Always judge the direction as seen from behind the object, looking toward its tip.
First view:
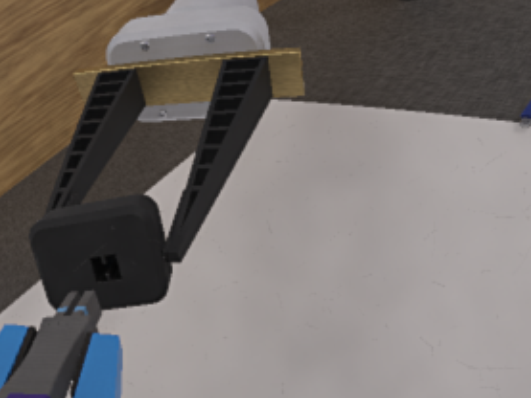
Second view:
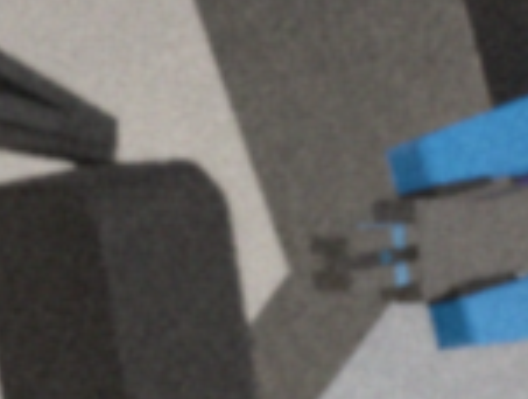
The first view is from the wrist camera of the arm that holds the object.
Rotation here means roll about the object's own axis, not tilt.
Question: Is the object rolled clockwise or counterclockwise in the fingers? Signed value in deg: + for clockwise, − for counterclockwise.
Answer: -11.8
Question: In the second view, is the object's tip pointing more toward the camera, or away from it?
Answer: Toward
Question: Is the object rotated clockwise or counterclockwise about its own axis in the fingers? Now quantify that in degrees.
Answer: 11.8° counterclockwise
